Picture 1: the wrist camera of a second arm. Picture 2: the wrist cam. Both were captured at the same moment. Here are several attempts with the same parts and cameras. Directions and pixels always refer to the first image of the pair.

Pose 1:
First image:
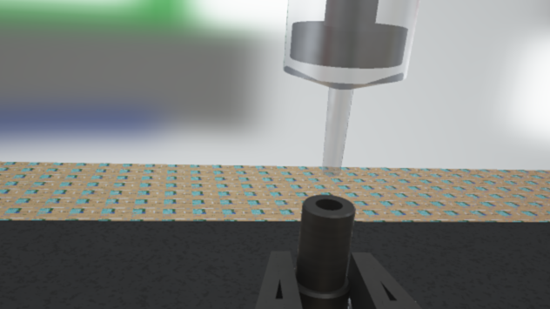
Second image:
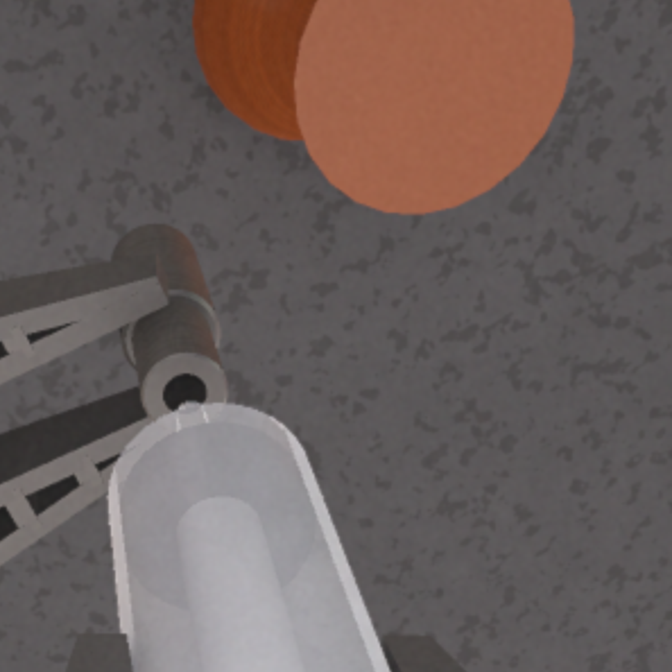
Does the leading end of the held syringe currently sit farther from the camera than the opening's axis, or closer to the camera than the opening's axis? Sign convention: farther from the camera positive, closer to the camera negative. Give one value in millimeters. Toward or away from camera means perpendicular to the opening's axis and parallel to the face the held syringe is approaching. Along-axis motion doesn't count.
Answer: 0.1
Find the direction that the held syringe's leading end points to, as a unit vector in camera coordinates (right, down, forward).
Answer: [-0.03, 0.90, 0.44]

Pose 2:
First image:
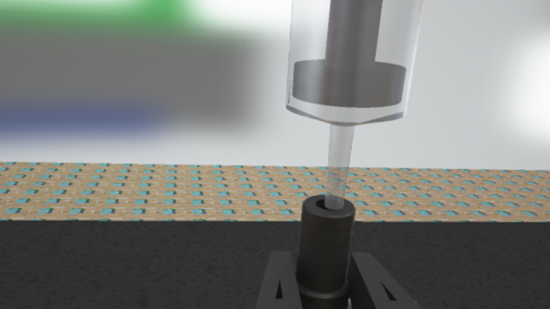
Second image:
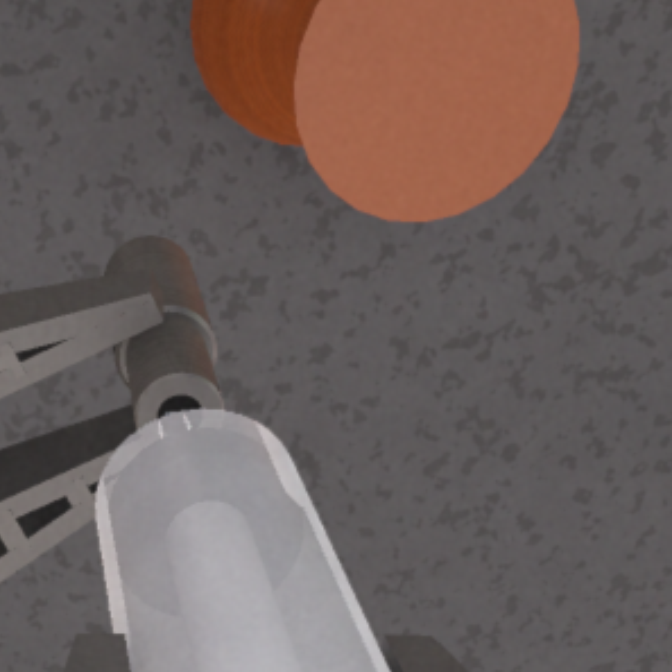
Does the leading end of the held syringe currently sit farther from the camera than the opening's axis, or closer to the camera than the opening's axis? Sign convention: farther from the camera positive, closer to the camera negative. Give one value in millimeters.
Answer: -1.0
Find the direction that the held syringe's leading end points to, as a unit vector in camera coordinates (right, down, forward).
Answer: [-0.02, 0.92, 0.40]

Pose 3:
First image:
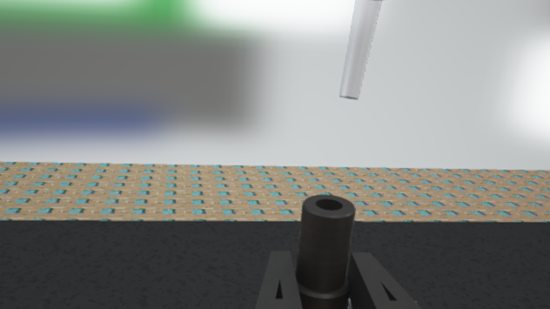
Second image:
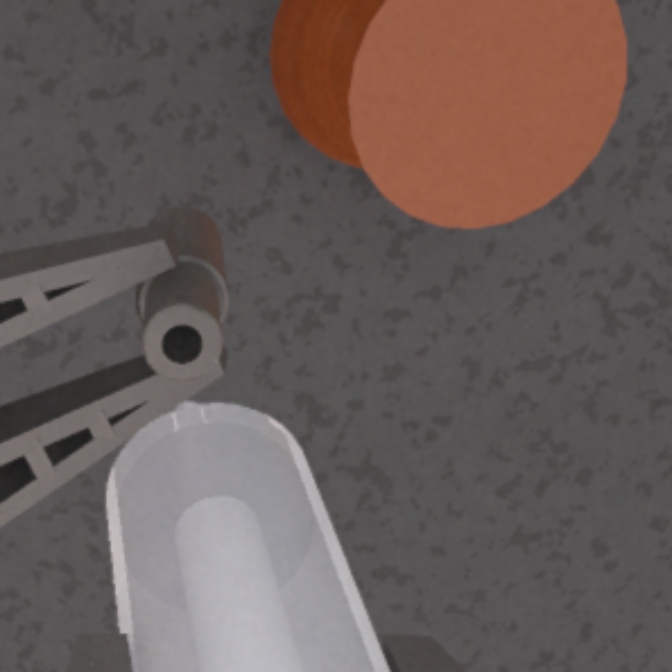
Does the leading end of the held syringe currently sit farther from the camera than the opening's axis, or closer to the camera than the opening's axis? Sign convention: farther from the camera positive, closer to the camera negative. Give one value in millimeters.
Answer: 0.5
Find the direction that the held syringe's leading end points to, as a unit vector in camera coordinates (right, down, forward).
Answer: [-0.12, 0.92, 0.37]

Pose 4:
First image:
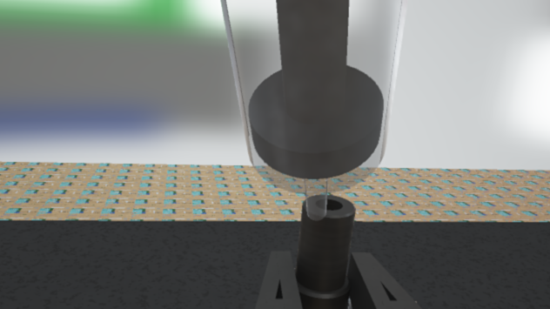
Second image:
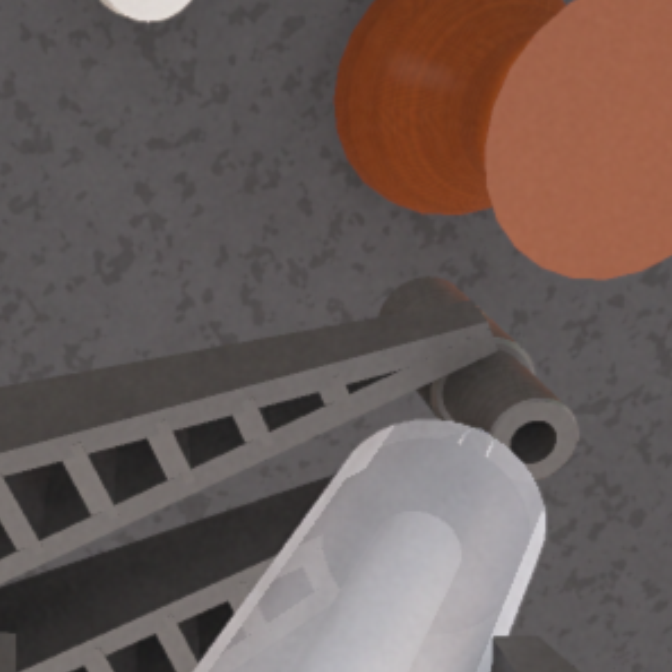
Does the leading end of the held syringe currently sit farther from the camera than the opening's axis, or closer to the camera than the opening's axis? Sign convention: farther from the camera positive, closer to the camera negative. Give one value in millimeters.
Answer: -7.4
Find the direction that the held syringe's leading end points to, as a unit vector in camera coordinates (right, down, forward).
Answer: [0.15, 0.59, 0.80]

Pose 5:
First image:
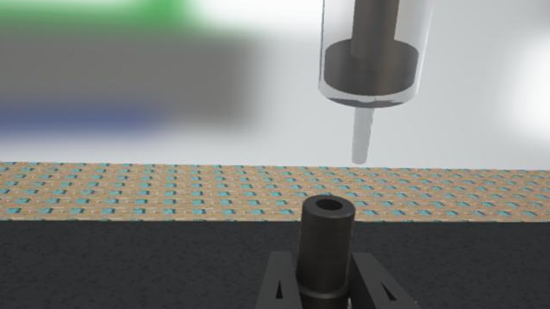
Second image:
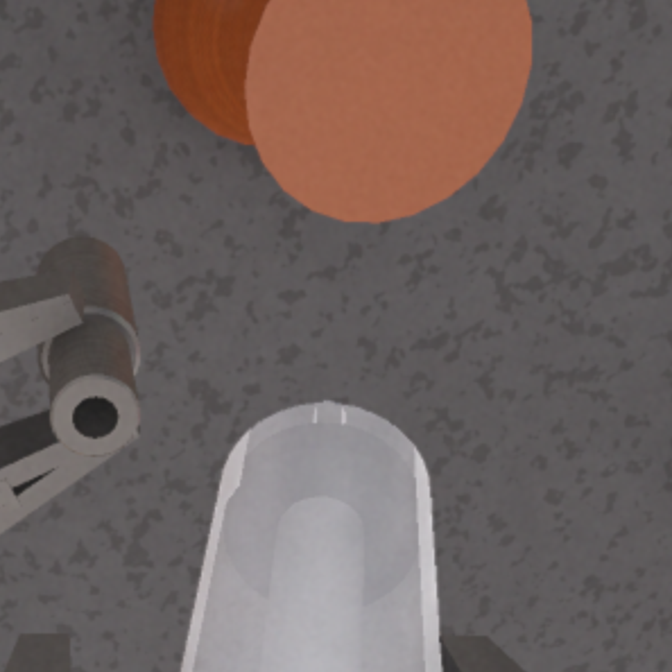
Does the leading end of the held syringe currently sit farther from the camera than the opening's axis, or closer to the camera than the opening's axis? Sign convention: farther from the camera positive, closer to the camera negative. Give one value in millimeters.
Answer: 29.5
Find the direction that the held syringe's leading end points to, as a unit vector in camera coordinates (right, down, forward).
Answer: [0.06, 0.79, 0.61]

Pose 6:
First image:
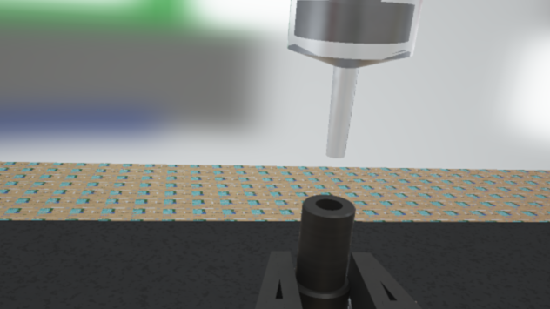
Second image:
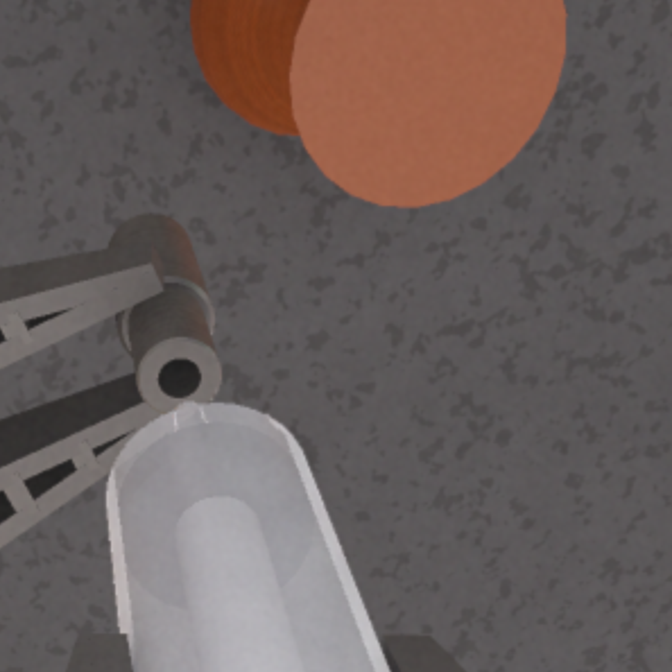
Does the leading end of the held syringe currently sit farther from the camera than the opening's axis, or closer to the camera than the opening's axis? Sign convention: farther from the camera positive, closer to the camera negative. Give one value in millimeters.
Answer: 0.0
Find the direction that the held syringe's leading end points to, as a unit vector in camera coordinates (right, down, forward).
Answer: [-0.03, 0.90, 0.44]
